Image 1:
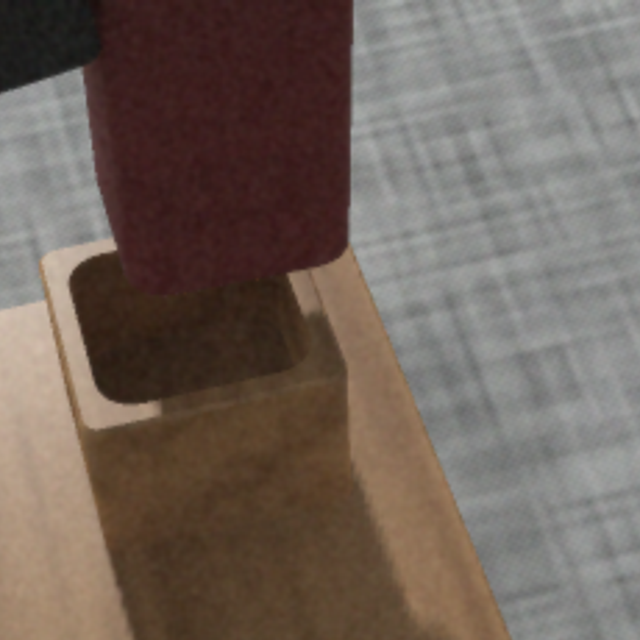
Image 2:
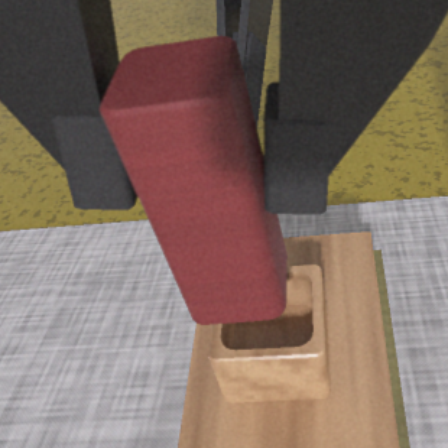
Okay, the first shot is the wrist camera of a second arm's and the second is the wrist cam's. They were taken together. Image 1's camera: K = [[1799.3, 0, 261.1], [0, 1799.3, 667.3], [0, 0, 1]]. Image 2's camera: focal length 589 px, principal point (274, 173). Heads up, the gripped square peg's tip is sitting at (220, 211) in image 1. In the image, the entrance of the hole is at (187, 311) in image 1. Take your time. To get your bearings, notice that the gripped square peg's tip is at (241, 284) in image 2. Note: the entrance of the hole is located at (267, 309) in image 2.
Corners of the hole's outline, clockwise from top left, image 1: (61, 262), (266, 217), (320, 363), (102, 412)
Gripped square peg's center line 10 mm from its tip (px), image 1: (214, 112)
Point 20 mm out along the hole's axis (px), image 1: (162, 124)
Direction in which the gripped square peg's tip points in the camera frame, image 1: [0.03, 0.57, 0.82]
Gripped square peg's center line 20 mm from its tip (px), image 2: (217, 213)
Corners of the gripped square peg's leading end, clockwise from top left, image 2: (204, 255), (284, 247), (283, 317), (193, 325)
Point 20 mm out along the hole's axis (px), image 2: (252, 244)
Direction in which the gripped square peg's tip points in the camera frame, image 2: [0.17, 0.75, 0.64]
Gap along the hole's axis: 9.4 mm
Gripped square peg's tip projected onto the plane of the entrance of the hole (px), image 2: (248, 313)
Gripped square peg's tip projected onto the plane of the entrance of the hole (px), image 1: (229, 294)
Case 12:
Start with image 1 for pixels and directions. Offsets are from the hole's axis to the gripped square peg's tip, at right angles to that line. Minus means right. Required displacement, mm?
3.8 mm
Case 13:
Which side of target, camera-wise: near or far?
Far.
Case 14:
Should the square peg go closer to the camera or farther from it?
Closer
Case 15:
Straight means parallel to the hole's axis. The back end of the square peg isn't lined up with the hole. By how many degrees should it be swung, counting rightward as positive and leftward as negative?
-2°
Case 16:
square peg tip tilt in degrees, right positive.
-2
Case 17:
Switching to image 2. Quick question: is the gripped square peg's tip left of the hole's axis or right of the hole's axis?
Left
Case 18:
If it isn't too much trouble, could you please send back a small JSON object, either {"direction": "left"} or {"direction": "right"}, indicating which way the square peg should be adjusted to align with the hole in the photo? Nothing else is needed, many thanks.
{"direction": "right"}
